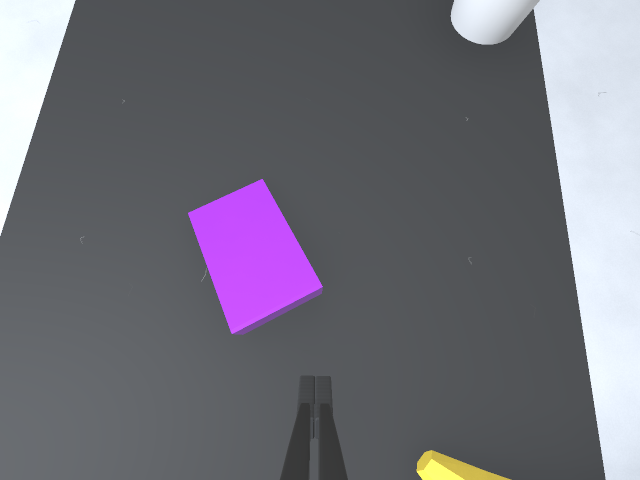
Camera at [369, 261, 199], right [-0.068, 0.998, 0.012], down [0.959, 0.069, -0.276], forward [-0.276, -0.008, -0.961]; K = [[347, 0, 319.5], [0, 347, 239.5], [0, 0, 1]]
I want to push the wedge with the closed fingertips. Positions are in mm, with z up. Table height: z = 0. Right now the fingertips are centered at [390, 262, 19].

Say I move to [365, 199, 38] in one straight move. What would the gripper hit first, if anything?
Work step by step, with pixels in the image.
Path of the gripper's tip: [315, 384] to [180, 319]
Height above the table: 19 mm to 38 mm
Nothing is in the way.
Answer: Nothing
